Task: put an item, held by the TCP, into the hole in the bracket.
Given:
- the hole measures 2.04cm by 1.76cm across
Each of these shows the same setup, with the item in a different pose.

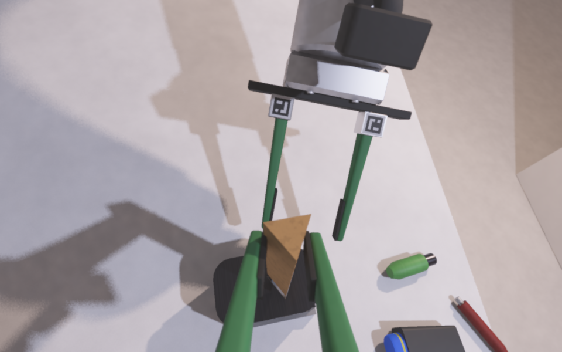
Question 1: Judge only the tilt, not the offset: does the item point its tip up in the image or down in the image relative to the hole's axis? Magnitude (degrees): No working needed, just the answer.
0°
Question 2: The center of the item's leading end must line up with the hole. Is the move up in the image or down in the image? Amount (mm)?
Up, 0.1 mm
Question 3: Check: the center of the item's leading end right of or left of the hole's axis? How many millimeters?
Left, 0.1 mm
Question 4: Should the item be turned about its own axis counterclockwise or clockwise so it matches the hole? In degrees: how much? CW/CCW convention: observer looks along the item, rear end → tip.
0°
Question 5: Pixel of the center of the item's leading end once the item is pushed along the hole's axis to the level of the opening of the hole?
(282, 281)
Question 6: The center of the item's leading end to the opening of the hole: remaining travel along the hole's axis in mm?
Unclear from nearly end-on: probably 0 to 17 mm. A look from the side would help.

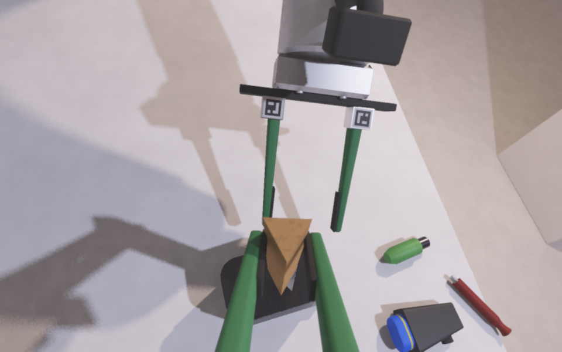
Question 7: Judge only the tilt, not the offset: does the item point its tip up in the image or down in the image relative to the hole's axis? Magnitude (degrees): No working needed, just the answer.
0°
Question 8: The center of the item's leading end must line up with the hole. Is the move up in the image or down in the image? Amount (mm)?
Up, 5.1 mm
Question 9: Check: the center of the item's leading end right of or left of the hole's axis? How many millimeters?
Left, 4.9 mm
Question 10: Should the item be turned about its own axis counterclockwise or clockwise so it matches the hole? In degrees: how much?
Counterclockwise, 18°
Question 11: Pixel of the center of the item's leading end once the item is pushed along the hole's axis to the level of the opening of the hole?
(280, 282)
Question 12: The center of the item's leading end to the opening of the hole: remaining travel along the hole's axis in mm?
Unclear from nearly end-on: probably 0 to 25 mm. A look from the side would help.

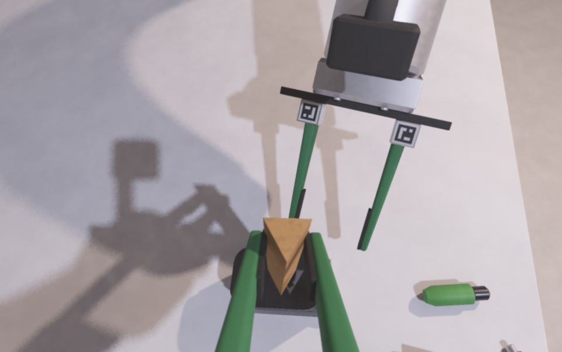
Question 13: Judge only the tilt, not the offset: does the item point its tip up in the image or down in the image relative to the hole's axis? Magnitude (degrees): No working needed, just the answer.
Up, 1°
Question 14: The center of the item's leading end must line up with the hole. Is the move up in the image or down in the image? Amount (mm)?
Up, 5.0 mm
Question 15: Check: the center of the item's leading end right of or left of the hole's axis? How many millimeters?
Left, 1.0 mm
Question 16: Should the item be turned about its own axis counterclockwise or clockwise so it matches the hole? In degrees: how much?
Clockwise, 2°
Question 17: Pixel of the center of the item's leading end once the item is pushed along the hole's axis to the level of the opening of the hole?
(289, 284)
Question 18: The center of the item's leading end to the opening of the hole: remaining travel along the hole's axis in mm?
Unclear at this size: probably 5 to 31 mm. A closer look would settle it.

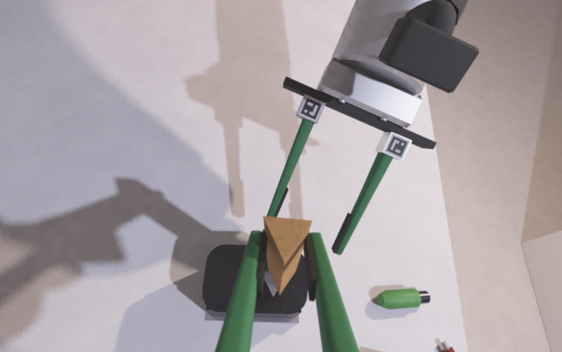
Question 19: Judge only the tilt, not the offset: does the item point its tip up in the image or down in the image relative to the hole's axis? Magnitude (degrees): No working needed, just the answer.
Up, 3°
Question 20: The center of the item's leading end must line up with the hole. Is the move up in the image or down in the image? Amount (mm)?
Up, 0.7 mm
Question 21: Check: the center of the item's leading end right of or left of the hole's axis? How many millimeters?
Right, 4.2 mm
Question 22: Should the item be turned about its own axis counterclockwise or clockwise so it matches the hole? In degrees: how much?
Counterclockwise, 4°
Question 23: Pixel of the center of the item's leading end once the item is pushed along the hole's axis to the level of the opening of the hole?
(279, 280)
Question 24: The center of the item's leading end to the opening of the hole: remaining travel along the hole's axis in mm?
Unclear from nearly end-on: probably 0 to 13 mm. A look from the side would help.

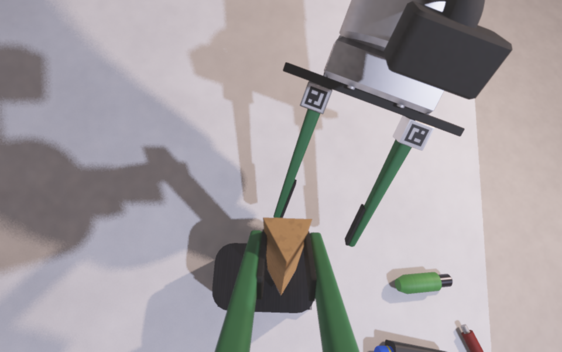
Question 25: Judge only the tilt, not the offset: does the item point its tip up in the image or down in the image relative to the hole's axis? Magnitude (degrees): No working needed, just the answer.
Down, 8°
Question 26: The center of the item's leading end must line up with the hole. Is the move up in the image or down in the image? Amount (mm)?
0.0 mm
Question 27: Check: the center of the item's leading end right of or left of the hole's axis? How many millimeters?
0.0 mm
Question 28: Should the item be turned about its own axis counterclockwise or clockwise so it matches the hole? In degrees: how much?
0°
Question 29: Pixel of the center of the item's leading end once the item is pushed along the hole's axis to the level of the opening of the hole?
(281, 278)
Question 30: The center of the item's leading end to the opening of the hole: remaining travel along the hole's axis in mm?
Unclear from nearly end-on: probably 0 to 13 mm. A look from the side would help.

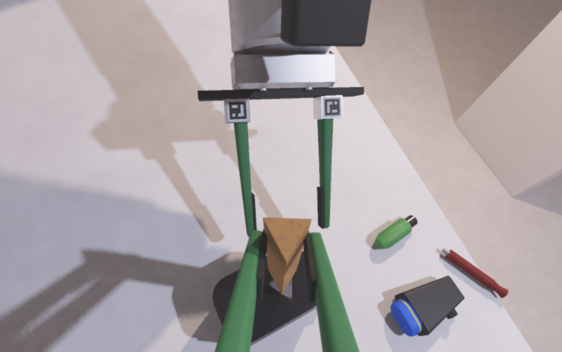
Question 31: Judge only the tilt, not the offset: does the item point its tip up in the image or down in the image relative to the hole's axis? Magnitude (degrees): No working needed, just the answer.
0°
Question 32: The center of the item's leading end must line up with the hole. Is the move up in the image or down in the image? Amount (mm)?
Down, 2.9 mm
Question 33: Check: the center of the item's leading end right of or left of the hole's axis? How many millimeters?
Left, 1.5 mm
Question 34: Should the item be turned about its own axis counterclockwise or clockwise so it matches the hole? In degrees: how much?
Counterclockwise, 29°
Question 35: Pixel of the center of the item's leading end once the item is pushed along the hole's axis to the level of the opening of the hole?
(281, 279)
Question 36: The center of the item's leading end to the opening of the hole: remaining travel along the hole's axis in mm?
Unclear from nearly end-on: probably 0 to 13 mm. A look from the side would help.

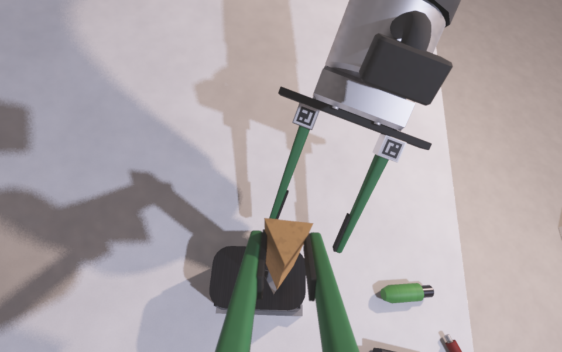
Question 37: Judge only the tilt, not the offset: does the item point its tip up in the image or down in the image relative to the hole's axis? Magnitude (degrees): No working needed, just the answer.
Up, 2°
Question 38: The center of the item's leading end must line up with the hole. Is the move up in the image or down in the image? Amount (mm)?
Up, 0.6 mm
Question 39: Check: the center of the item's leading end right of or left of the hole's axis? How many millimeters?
Right, 2.8 mm
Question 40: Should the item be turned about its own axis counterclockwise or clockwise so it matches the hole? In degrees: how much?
Counterclockwise, 4°
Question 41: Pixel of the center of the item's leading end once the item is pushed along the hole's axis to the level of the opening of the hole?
(278, 278)
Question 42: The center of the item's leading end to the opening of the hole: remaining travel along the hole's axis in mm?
Unclear from nearly end-on: probably 5 to 31 mm. A look from the side would help.

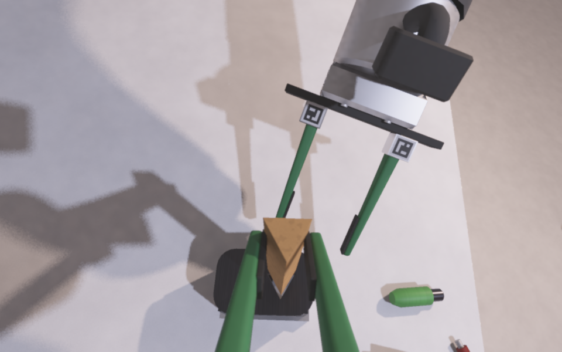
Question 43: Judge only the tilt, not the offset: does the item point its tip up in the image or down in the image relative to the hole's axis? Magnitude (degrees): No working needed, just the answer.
0°
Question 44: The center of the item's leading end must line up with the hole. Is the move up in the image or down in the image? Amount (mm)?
0.0 mm
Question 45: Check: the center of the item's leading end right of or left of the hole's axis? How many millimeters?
0.0 mm
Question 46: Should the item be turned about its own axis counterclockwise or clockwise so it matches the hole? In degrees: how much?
0°
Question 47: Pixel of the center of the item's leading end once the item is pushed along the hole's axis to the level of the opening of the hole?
(280, 281)
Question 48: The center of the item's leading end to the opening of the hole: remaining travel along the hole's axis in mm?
Unclear from nearly end-on: probably 0 to 23 mm. A look from the side would help.
